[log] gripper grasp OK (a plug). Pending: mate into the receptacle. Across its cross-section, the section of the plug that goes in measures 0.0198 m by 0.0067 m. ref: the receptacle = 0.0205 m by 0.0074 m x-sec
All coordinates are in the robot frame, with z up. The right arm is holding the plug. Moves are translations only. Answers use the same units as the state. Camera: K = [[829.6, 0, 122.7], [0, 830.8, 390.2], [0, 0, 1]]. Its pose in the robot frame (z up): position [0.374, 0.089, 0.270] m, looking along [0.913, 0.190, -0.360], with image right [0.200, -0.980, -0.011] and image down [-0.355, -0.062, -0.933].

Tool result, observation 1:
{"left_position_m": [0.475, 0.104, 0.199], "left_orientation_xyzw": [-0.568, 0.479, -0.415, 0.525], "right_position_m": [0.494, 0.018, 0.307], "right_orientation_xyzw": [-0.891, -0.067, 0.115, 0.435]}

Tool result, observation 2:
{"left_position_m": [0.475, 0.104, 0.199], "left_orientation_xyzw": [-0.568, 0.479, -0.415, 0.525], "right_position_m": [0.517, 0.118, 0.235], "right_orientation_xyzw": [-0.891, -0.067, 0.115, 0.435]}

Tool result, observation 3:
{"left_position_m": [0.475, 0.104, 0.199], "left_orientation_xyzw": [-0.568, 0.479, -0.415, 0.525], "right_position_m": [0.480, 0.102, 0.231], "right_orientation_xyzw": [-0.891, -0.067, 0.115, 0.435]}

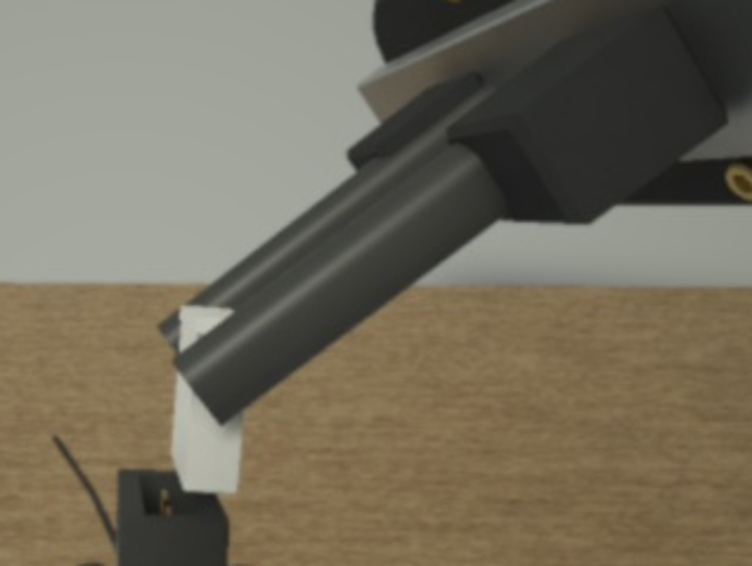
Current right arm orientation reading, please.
[-0.891, -0.067, 0.115, 0.435]
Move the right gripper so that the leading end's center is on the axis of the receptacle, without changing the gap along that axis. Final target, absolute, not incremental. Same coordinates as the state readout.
[0.479, 0.106, 0.231]
